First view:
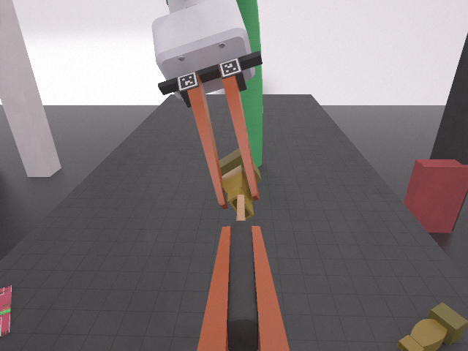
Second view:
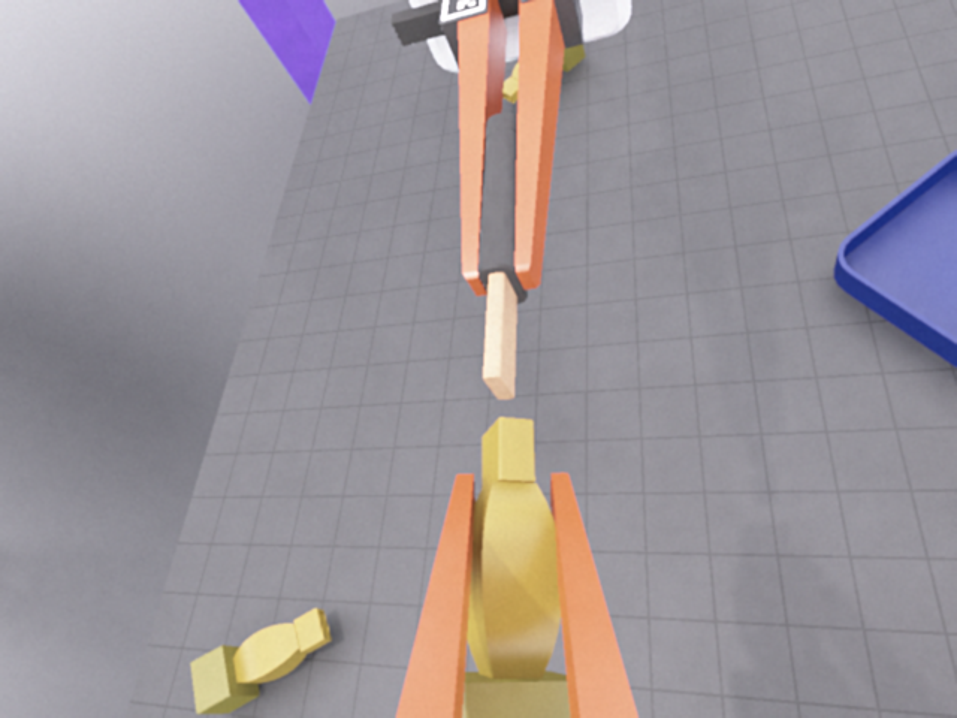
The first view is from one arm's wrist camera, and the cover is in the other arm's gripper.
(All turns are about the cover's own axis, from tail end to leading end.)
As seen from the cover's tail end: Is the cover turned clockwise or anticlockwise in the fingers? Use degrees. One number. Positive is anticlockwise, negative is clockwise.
-16
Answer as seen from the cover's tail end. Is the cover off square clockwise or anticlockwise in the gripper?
clockwise
